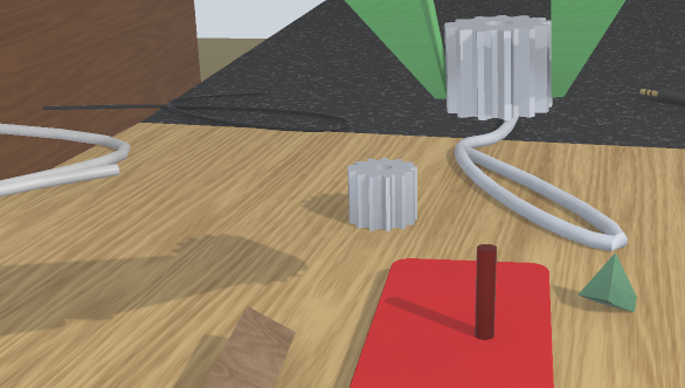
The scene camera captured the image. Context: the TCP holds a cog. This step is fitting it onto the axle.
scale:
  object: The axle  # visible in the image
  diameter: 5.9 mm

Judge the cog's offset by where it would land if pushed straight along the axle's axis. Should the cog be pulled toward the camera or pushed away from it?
pushed
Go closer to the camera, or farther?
Farther.
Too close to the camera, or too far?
Too close.
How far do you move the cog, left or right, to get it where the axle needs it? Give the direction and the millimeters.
2.2 mm left
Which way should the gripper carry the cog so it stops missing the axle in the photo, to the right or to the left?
It should carry it to the left.
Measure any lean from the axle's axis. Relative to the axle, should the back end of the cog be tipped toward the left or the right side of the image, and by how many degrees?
Toward the right side, 2 degrees
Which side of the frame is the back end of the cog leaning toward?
Left
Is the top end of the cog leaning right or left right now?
Left
